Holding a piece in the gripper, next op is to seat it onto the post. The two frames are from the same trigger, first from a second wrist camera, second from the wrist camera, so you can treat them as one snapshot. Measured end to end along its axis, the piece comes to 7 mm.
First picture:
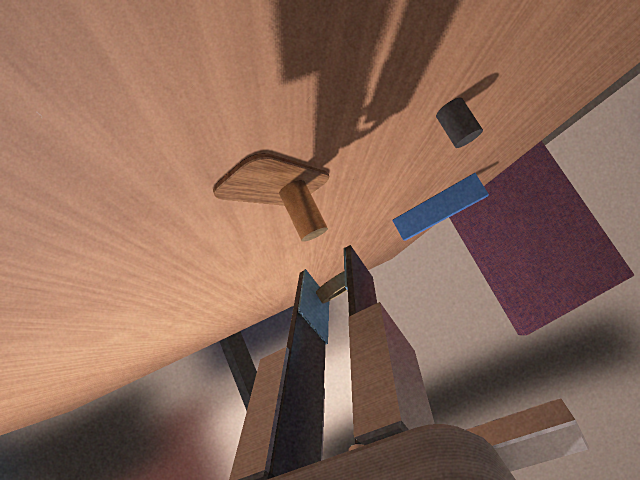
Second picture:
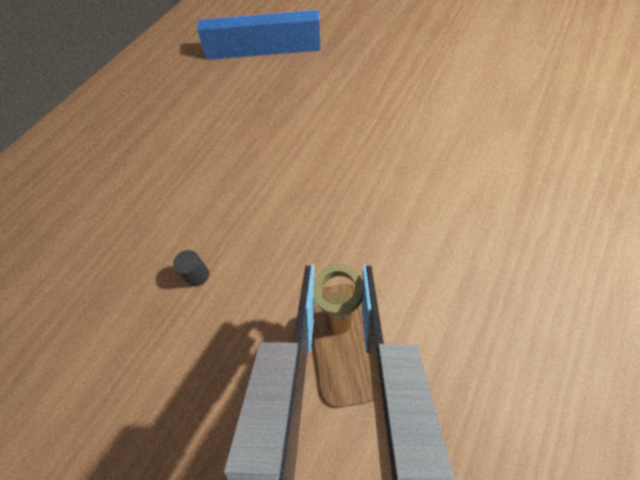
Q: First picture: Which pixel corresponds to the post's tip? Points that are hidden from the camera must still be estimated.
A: (314, 234)

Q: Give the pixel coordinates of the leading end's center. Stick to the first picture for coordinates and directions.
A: (335, 280)

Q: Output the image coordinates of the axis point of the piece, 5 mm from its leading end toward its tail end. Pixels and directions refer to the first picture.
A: (340, 288)

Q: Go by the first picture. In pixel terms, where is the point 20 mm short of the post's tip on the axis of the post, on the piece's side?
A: (330, 266)

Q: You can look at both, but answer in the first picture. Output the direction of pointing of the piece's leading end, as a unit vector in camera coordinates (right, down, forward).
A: [-0.53, -0.81, 0.26]

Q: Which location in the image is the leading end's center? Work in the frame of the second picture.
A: (339, 292)

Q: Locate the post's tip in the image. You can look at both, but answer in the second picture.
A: (338, 305)

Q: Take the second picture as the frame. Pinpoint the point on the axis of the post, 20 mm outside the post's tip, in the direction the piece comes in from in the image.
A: (338, 292)

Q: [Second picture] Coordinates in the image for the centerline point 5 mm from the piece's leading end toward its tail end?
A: (337, 288)

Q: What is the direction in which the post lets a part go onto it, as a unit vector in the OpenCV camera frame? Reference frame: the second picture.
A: [0.04, 0.47, 0.88]

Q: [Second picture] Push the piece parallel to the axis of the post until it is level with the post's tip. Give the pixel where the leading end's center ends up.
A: (338, 310)

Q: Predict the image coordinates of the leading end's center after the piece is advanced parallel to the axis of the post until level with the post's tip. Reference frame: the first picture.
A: (312, 234)

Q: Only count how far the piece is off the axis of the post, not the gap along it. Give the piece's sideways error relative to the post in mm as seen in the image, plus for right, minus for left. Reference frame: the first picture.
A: -1 mm

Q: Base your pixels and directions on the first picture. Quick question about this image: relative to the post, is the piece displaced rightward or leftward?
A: It's displaced leftward.

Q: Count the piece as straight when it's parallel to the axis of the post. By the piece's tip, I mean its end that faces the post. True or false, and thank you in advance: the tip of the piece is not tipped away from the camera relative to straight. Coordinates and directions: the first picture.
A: False

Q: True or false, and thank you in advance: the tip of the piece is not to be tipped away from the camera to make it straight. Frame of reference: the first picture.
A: True

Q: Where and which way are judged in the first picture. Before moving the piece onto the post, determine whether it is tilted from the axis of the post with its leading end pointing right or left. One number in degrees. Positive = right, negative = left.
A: -7

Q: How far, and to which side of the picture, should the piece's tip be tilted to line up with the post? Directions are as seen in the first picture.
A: 7° to the right

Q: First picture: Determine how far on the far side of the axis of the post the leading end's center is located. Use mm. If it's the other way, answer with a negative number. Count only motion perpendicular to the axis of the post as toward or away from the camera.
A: -3

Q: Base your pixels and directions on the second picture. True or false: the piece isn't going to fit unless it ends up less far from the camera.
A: False

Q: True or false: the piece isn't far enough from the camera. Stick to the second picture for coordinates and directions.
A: True
